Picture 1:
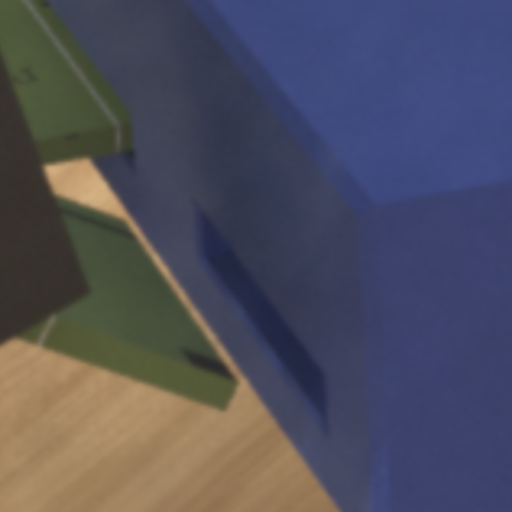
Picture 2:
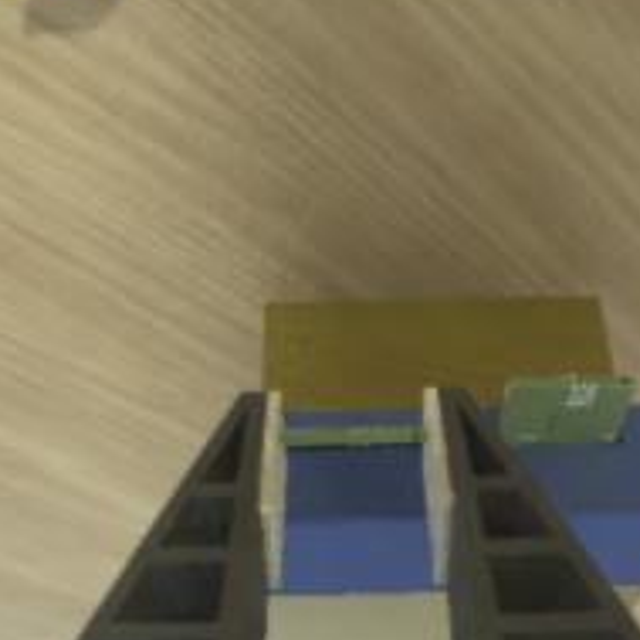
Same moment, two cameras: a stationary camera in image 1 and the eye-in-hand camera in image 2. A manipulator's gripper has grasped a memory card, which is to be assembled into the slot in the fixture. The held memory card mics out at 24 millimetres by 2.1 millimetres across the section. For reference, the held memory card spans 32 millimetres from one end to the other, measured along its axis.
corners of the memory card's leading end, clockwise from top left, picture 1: [128, 220], [242, 383], [226, 412], [113, 248]

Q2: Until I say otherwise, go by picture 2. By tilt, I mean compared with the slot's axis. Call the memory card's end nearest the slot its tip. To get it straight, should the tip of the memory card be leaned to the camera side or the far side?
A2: Lean it 32° to the camera side.

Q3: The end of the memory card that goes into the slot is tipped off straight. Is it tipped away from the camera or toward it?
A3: away

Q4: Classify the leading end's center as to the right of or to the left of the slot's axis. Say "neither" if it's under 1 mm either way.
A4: neither
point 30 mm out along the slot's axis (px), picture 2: [352, 351]
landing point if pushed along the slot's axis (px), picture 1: [260, 296]
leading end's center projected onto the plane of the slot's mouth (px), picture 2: [353, 446]
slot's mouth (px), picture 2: [355, 439]
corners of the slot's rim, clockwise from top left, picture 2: [289, 432], [420, 429], [421, 446], [289, 450]
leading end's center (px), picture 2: [352, 432]
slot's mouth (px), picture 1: [259, 315]
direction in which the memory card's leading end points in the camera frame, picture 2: [0.06, -0.09, 0.99]

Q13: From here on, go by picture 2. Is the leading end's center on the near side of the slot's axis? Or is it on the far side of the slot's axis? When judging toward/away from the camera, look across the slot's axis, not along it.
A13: near side

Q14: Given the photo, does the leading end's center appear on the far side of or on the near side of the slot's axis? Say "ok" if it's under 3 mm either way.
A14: ok
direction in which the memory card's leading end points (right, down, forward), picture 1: [0.78, 0.31, 0.55]
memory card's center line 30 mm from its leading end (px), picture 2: [353, 436]
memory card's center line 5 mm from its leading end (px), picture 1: [108, 289]
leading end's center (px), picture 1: [175, 313]
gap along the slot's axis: 0.56 cm

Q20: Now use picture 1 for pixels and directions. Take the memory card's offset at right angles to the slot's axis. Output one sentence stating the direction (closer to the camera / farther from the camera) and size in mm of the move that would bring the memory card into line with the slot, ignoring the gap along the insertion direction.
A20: Move it 1.2 mm farther from the camera.
